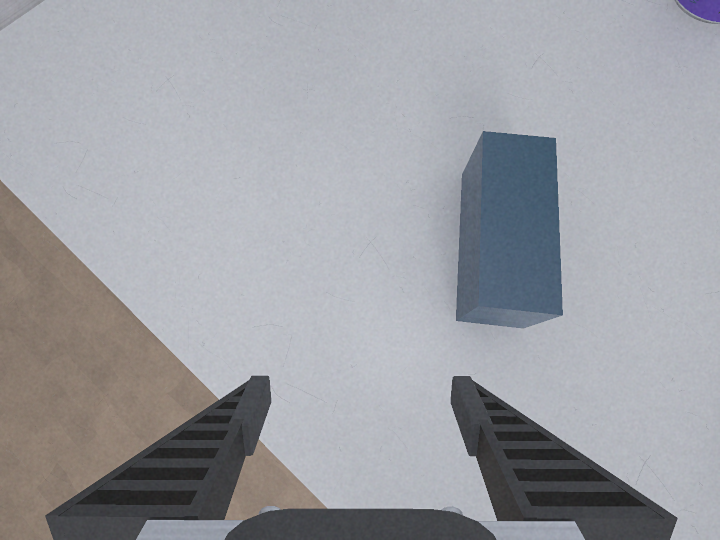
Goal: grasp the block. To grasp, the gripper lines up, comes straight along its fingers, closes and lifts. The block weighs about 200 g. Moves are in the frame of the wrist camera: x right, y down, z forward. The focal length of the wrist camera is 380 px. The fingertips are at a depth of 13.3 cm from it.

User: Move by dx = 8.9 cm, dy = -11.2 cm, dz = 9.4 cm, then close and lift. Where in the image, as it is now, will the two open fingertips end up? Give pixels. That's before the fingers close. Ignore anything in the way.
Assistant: [457, 151] and [563, 152]

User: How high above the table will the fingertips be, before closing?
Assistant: 4.5 cm

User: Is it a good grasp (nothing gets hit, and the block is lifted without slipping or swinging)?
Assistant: Yes.
